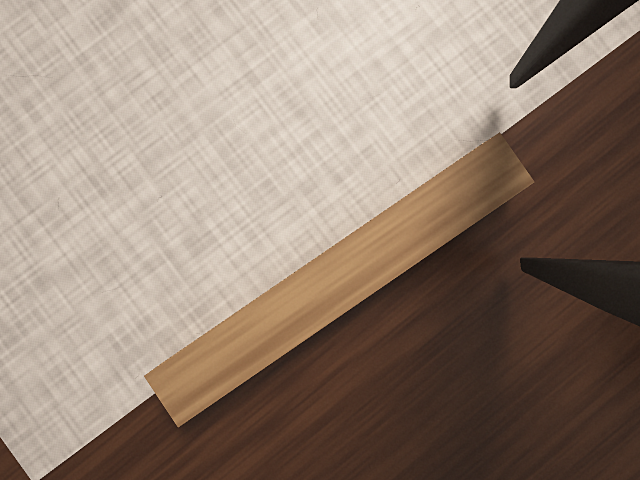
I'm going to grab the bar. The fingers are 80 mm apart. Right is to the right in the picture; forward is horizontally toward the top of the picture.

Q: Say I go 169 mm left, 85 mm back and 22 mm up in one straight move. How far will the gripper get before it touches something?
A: All the way
